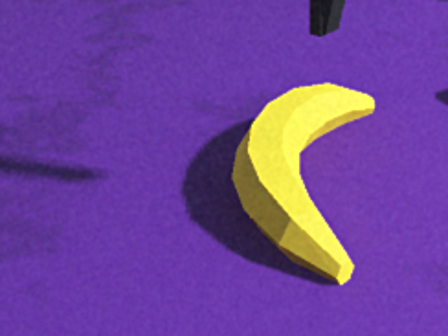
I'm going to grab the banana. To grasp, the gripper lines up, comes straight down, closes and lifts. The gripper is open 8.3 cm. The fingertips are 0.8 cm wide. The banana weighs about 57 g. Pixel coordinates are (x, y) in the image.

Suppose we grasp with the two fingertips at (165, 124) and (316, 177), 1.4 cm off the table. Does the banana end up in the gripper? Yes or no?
No
